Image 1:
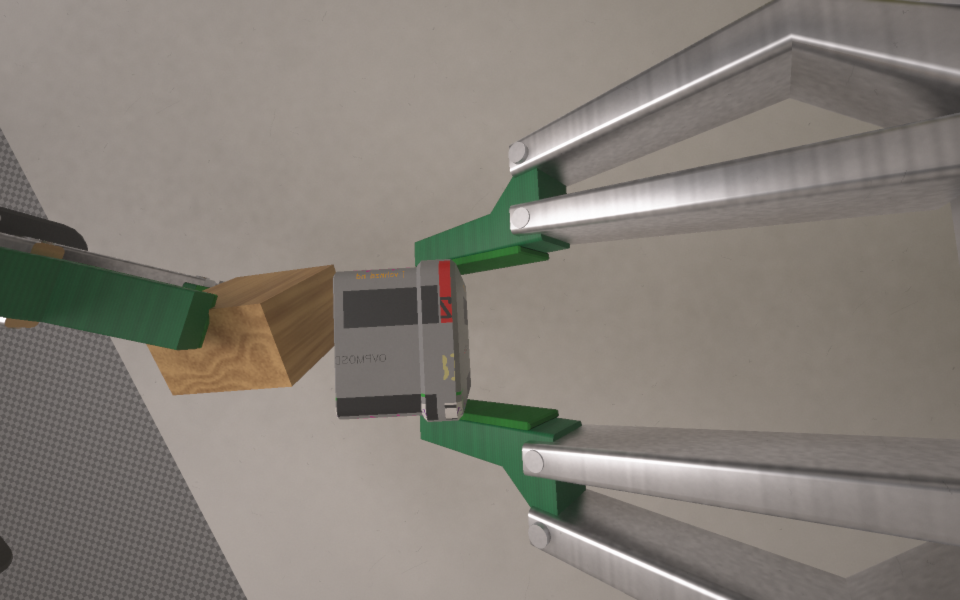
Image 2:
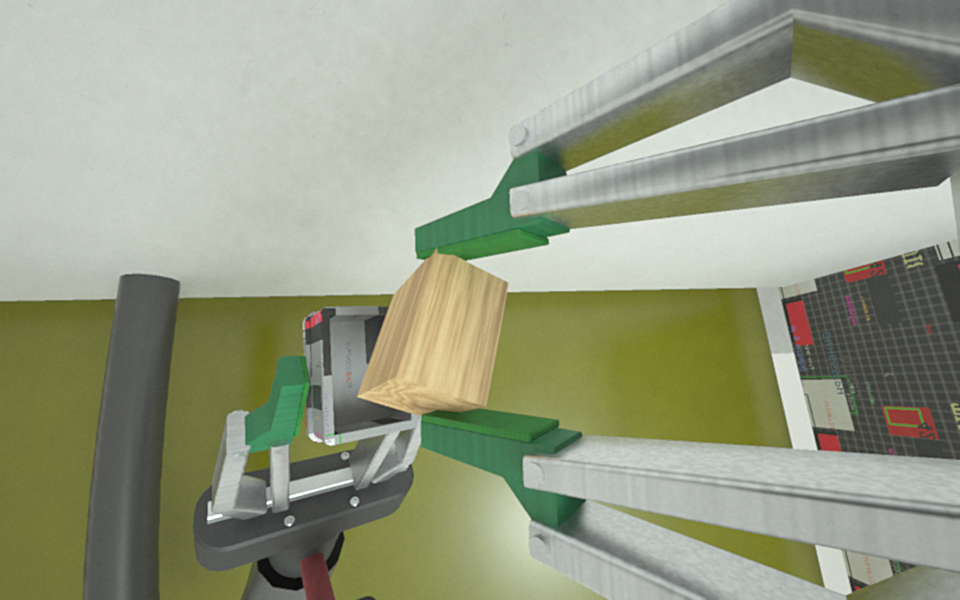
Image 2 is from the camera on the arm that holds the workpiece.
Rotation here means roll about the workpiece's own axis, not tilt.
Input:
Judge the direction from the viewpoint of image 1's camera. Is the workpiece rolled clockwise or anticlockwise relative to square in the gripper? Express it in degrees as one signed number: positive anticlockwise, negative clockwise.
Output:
24
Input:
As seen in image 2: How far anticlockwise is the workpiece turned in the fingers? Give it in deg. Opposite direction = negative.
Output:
-24
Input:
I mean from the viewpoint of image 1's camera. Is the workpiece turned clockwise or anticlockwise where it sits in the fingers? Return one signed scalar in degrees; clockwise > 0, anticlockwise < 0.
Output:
-24
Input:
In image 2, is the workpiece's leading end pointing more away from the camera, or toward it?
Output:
away
